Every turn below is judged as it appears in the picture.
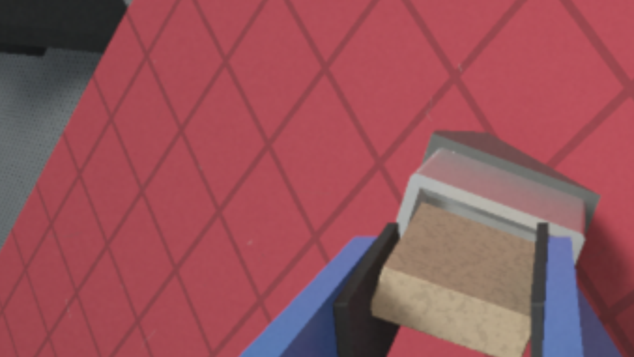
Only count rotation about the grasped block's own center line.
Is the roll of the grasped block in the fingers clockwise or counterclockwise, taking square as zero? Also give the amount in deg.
Clockwise, 21 degrees
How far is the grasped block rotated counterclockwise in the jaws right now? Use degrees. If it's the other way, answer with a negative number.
-21
